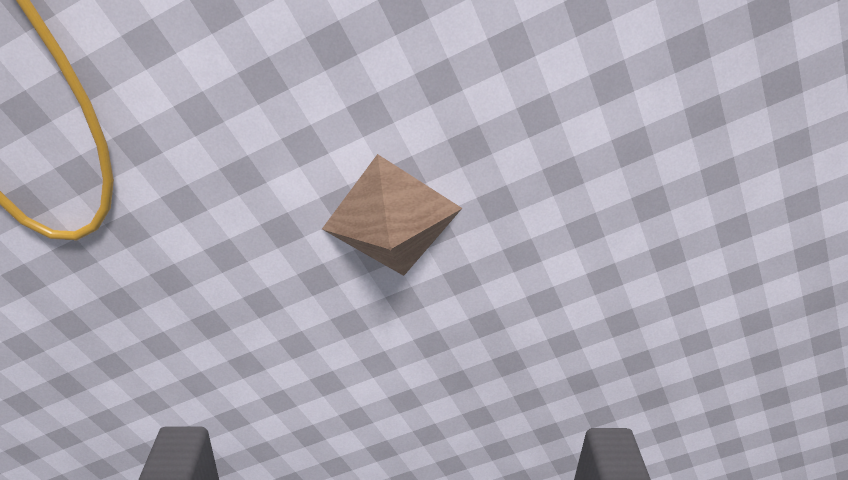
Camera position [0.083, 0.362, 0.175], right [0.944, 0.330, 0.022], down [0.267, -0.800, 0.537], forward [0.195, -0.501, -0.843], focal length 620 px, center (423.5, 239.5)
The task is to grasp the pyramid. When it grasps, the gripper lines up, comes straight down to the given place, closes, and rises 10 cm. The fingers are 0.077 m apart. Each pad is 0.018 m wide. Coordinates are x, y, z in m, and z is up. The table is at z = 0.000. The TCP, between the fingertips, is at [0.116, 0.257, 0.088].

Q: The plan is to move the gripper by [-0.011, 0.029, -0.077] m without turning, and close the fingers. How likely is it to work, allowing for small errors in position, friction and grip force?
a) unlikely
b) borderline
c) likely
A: a
